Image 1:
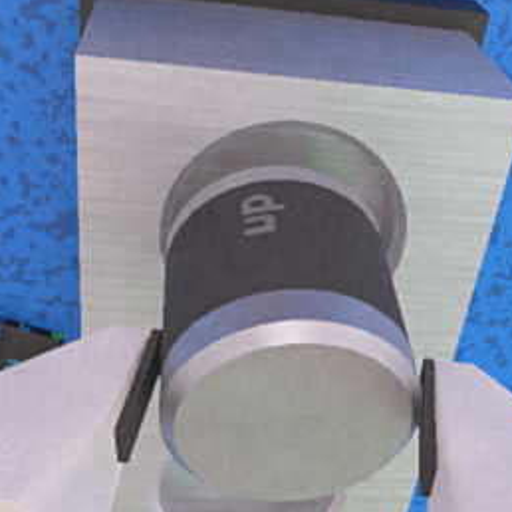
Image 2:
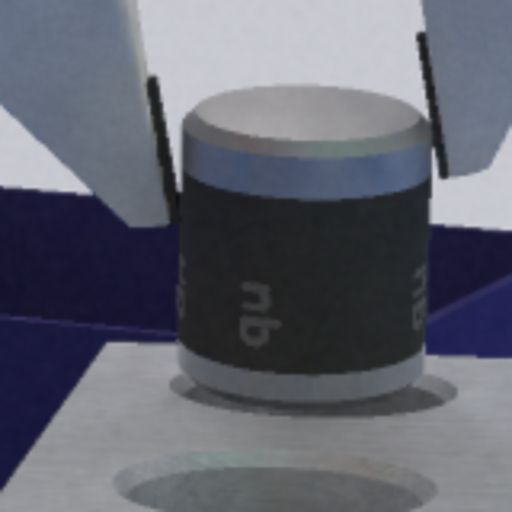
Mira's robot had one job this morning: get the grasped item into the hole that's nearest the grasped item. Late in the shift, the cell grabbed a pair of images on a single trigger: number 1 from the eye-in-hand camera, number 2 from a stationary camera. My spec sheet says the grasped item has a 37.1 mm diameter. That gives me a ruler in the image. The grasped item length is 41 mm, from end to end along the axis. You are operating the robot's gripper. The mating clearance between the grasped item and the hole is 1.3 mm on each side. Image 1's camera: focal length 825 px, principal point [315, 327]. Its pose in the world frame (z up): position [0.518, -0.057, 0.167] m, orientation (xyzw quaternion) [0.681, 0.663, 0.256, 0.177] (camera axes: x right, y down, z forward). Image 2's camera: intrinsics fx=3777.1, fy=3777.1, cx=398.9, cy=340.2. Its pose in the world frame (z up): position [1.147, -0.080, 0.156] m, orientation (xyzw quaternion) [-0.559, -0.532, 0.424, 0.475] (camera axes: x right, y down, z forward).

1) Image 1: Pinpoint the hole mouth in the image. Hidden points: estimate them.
[285, 238]
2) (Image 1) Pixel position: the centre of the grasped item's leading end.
[274, 251]
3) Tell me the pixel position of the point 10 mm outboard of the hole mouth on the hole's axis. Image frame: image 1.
[290, 268]
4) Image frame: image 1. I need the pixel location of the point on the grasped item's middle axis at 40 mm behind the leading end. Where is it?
[293, 425]
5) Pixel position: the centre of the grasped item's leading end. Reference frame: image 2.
[300, 374]
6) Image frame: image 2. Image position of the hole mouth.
[314, 387]
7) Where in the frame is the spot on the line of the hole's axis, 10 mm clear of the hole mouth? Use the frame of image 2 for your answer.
[315, 322]
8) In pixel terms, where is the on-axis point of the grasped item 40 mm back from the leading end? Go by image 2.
[307, 116]
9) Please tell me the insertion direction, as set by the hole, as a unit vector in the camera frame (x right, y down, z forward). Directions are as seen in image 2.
[-0.03, 0.98, 0.19]
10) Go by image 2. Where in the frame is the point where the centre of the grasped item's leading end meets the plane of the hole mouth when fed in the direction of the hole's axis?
[300, 388]
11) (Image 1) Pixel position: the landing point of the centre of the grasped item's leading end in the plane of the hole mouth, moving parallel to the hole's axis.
[273, 245]
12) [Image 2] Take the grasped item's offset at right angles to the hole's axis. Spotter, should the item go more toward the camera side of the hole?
No
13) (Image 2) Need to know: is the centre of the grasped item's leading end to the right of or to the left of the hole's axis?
Left
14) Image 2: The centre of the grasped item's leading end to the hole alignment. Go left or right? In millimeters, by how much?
Right, 2 mm
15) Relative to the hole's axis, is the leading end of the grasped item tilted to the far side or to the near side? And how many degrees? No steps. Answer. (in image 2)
Far side, 7 degrees
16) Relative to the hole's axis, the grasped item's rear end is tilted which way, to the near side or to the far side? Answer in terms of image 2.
Near side
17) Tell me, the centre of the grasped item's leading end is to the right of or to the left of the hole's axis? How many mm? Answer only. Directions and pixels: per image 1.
Left, 2 mm
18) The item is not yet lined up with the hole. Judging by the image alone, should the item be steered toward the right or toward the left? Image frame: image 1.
Toward the right
